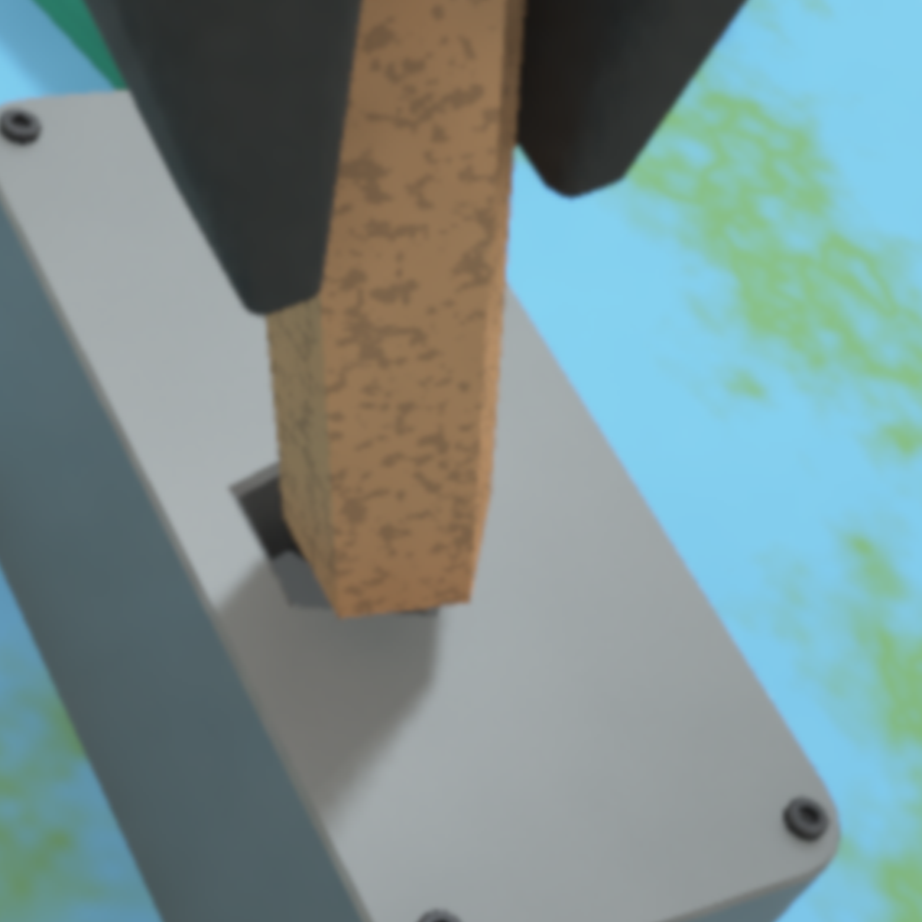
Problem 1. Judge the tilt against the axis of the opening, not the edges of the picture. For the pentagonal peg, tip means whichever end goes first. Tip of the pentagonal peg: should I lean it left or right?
Left.
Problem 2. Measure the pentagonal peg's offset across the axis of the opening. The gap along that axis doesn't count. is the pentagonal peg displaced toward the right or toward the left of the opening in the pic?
toward the right
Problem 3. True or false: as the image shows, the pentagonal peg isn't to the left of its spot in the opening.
True
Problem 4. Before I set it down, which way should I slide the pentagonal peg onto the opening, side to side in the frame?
Left
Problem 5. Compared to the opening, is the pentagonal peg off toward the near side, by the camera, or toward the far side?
Toward the near side, 3 mm.
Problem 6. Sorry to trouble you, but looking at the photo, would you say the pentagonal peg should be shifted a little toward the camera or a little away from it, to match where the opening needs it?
away
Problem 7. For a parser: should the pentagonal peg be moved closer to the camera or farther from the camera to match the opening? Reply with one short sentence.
It should be moved farther from the camera.
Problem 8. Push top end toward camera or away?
away
